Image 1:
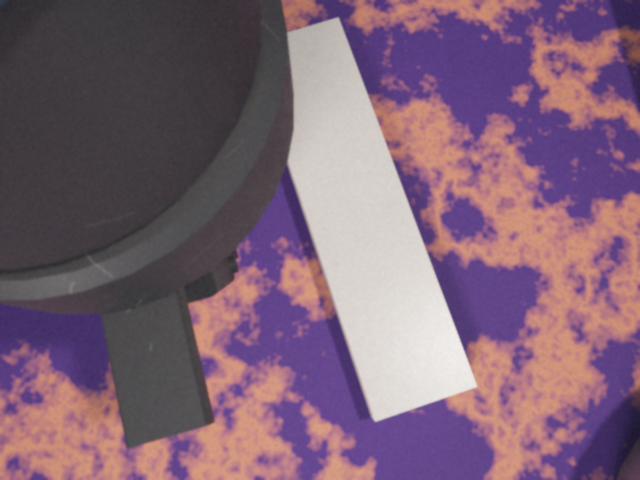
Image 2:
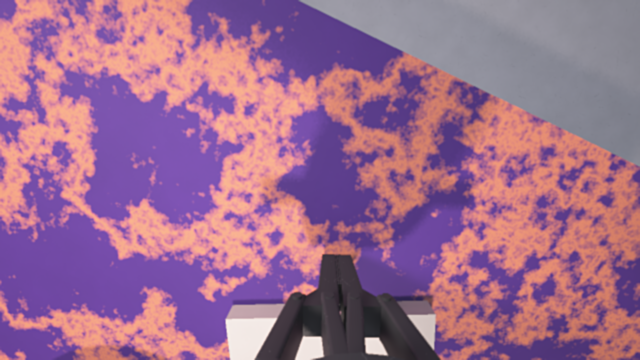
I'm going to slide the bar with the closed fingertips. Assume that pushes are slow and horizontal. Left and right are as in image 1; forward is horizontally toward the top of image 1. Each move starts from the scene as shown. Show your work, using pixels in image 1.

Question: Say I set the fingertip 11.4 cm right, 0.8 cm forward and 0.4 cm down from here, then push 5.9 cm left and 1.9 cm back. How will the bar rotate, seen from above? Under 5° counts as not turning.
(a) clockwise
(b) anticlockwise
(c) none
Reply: Center of mass: (354, 209)
Path: (530, 219) to (366, 272)
Looking along the push, its line passes 2.3 cm left of the center of mass.
Pushing on the left turns it clockwise.
Answer: a

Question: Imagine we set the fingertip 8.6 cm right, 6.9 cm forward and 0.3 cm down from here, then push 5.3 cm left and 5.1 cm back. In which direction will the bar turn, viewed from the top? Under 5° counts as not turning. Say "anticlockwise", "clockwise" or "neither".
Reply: Center of mass: (354, 209)
Path: (445, 63) to (304, 193)
Looking along the push, its line passes 1.7 cm right of the center of mass.
Pushing on the right turns it counterclockwise.
Answer: anticlockwise

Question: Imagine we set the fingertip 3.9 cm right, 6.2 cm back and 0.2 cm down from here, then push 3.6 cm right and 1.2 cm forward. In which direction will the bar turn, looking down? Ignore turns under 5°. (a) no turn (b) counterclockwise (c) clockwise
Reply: Center of mass: (354, 209)
Path: (321, 424) to (430, 387)
Looking along the push, its line passes 6.6 cm right of the center of mass.
Pushing on the right turns it counterclockwise.
Answer: b
